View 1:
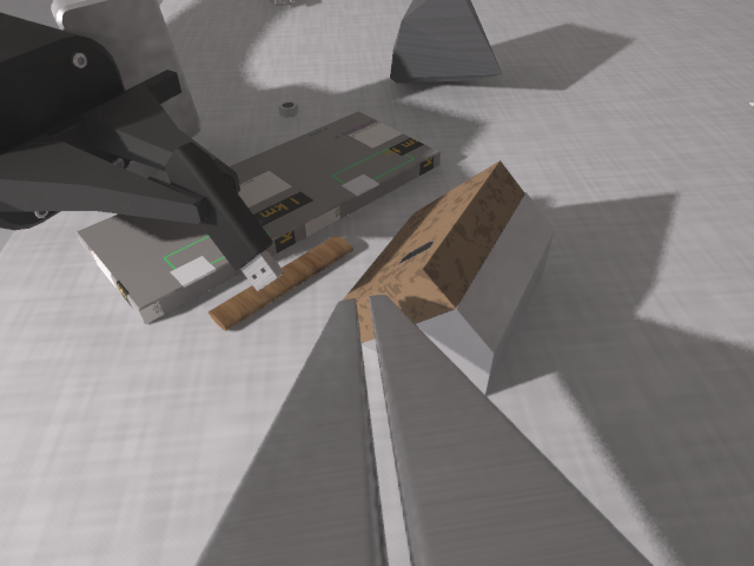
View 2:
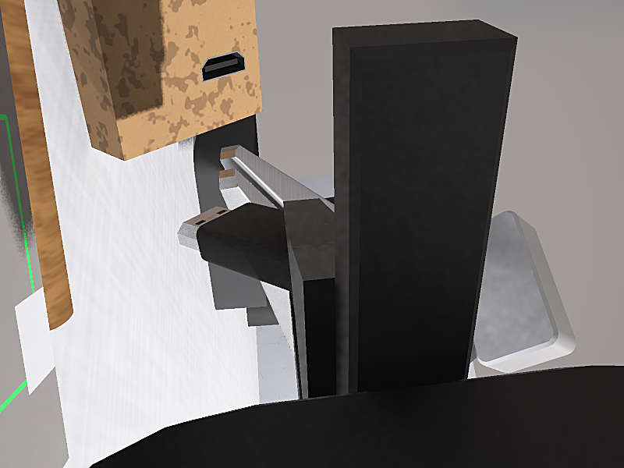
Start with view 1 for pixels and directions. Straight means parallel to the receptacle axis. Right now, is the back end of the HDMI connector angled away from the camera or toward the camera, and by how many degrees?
Away from the camera, 5 degrees
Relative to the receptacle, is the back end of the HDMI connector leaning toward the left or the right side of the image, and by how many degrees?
Toward the right side, 6 degrees
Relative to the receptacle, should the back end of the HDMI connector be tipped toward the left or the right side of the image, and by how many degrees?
Toward the left side, 6 degrees
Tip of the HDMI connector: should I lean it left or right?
Right.
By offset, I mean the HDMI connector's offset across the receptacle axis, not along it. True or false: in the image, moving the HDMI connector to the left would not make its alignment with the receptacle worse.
False
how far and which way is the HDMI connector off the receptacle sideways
39 mm left
